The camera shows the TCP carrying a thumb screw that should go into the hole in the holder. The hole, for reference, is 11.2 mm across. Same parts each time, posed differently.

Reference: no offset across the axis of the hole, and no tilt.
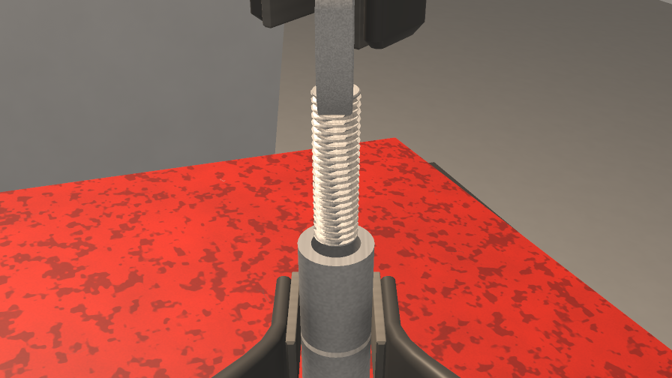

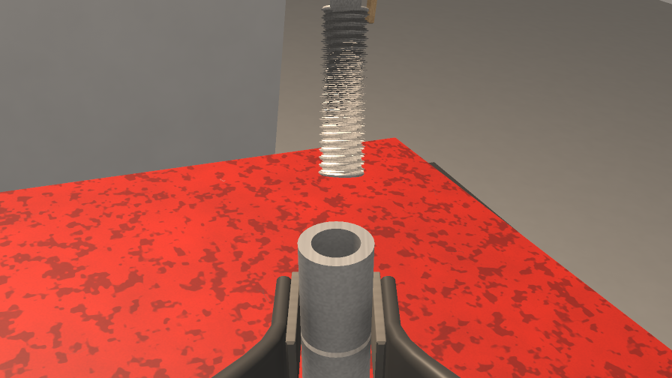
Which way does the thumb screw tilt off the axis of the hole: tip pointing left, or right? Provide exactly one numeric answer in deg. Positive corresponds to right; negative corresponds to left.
-1
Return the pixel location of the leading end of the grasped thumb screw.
x=341, y=174
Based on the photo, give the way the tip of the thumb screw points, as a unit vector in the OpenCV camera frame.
[-0.02, 0.99, 0.15]

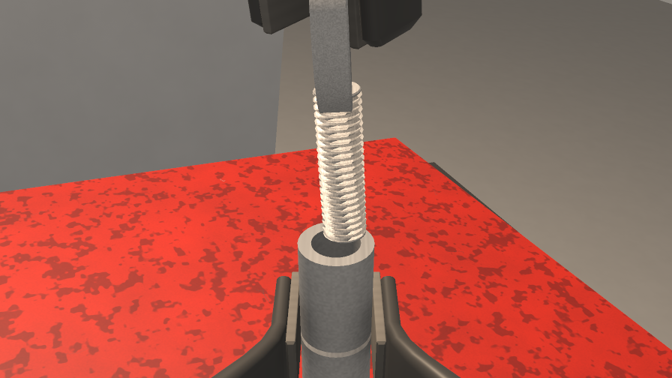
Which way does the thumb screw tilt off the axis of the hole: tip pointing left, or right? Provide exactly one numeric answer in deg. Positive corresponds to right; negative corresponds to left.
3
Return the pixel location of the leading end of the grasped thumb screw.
x=344, y=232
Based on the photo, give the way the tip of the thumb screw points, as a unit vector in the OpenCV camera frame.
[0.05, 0.87, 0.50]

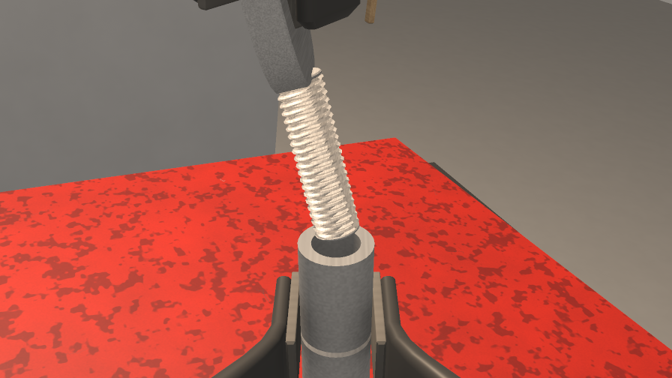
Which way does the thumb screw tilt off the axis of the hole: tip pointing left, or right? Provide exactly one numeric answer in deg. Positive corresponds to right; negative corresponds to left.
13
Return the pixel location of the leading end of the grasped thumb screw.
x=337, y=230
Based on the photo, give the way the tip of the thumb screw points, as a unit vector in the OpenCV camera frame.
[0.23, 0.90, 0.37]

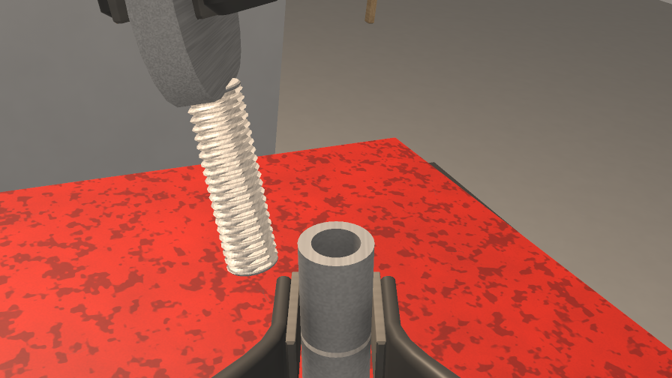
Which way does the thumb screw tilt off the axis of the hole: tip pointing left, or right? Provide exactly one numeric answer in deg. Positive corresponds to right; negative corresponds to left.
8
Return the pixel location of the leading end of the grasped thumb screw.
x=253, y=263
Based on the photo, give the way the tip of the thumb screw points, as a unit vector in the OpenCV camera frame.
[0.15, 0.91, 0.38]

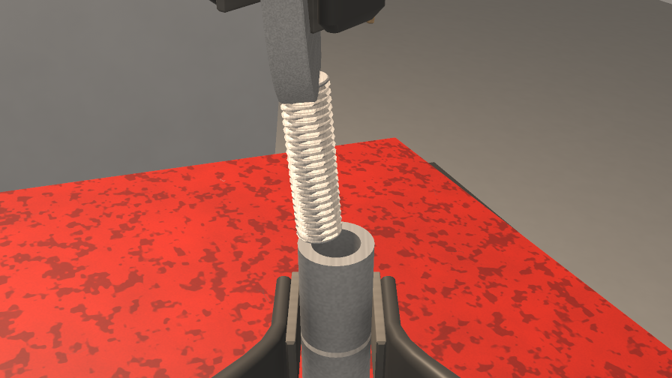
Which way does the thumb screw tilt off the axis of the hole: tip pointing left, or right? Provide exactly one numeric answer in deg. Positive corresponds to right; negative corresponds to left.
4
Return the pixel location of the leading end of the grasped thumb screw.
x=319, y=231
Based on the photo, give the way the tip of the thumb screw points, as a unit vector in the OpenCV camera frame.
[0.08, 0.87, 0.49]
